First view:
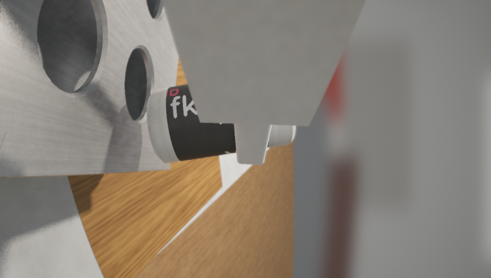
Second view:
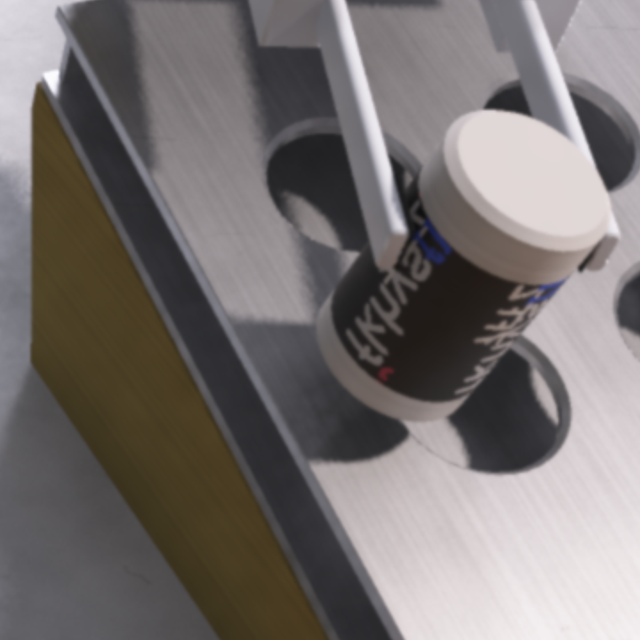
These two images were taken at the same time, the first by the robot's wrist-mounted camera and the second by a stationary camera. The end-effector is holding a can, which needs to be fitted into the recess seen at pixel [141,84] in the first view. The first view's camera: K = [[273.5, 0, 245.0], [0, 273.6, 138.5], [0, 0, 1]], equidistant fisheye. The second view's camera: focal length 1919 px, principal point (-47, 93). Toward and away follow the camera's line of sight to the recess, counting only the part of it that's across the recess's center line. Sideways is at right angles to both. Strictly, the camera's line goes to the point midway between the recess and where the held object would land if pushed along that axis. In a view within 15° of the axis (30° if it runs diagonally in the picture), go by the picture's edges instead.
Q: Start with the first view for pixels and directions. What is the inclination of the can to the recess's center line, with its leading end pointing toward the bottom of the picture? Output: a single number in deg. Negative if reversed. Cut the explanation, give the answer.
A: 11
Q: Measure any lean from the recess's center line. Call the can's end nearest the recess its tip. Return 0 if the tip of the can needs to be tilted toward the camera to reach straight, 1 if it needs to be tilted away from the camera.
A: 1
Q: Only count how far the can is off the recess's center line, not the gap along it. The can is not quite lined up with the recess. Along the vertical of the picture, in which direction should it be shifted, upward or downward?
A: Upward
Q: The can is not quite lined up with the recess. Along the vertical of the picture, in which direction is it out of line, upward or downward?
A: Downward
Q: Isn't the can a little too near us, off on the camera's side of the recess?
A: Yes
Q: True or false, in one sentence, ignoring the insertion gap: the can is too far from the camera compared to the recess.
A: False, it is not too far from the camera.
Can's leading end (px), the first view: (157, 127)
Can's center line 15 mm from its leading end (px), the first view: (187, 122)
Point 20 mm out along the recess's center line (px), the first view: (176, 84)
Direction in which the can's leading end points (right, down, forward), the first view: [-0.99, 0.15, -0.04]
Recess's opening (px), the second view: (477, 391)
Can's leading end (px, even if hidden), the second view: (388, 357)
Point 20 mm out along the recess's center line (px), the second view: (505, 341)
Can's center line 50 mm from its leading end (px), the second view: (499, 215)
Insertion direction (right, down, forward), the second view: [-0.10, 0.66, 0.74]
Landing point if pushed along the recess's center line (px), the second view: (371, 391)
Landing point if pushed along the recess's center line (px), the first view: (131, 126)
